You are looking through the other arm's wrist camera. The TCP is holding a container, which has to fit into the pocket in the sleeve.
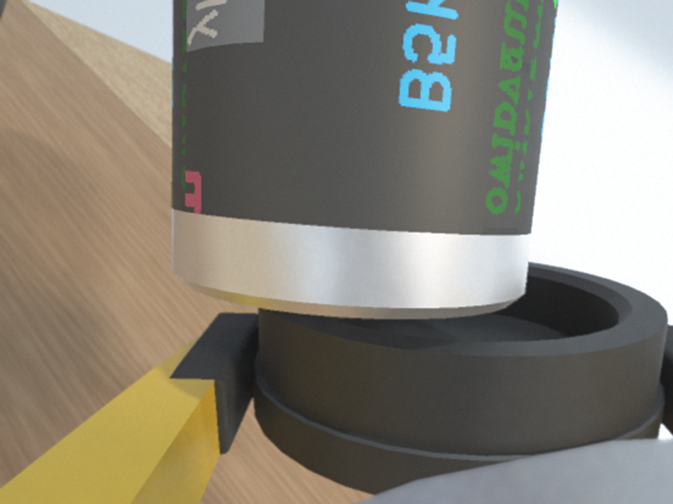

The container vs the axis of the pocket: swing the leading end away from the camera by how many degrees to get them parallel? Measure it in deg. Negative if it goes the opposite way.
4.4
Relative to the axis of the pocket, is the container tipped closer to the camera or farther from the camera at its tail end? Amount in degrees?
4.4 deg farther
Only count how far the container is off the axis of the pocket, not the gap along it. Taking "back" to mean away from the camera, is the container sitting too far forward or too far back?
too far forward
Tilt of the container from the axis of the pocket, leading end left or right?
Left
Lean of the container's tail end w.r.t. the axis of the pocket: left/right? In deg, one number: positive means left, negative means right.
-2.2
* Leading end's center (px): [352, 283]
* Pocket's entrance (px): [455, 287]
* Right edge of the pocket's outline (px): [610, 293]
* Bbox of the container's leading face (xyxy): [185, 261, 511, 318]
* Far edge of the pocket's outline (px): [446, 259]
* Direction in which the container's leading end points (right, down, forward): [-0.07, 0.98, 0.17]
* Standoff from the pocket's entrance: 3.1 mm
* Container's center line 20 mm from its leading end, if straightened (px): [353, 174]
